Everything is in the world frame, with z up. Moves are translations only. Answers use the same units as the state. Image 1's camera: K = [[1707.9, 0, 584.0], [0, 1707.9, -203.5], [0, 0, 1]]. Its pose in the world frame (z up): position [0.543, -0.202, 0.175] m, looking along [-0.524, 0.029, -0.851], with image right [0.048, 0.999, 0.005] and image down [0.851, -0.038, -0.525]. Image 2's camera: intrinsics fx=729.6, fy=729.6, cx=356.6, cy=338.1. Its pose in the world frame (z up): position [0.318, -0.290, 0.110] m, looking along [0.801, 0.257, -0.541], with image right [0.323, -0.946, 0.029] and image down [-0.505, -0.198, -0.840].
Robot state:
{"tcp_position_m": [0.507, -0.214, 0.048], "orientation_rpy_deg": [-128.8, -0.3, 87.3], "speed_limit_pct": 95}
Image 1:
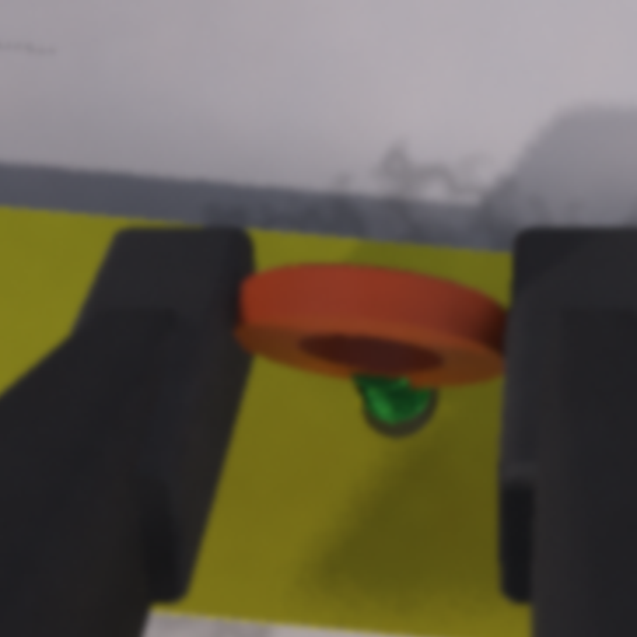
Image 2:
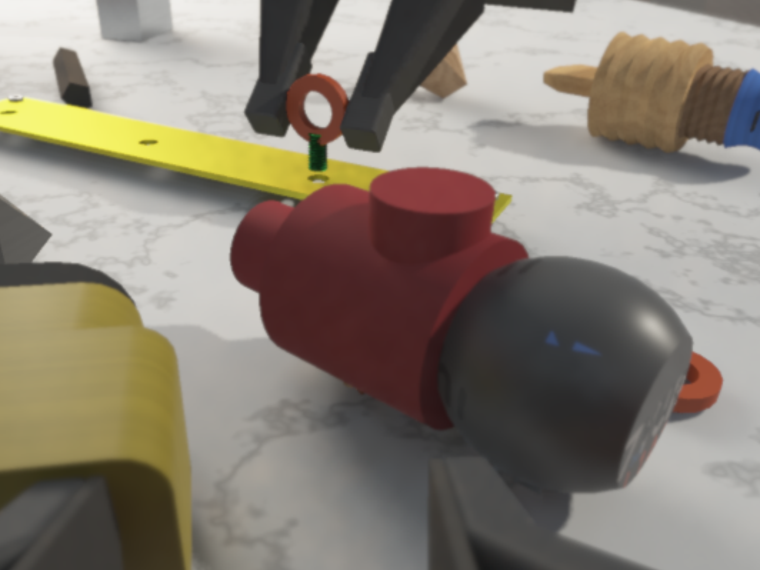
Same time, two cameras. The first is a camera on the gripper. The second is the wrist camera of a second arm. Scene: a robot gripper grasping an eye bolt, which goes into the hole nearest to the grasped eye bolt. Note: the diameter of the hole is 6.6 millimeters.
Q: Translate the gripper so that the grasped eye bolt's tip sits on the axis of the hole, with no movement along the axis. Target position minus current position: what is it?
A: [0.000, 0.000, 0.000]
